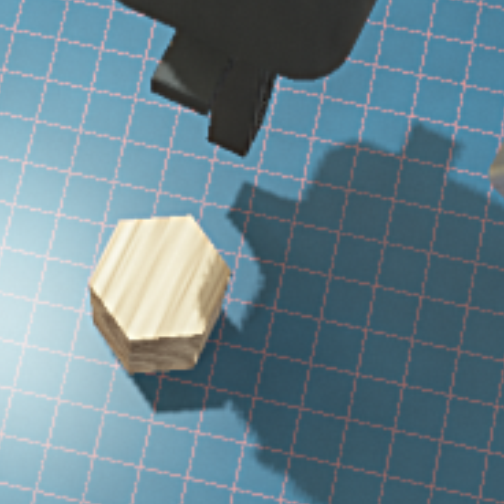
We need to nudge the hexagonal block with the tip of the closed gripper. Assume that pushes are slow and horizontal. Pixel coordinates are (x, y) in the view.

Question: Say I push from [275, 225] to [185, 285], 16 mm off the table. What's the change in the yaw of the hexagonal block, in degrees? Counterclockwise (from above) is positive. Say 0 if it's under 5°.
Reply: 0

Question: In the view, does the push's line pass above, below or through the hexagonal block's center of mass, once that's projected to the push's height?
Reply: Through it

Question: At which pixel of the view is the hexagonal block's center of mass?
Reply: [158, 298]

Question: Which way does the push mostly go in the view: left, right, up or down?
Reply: left
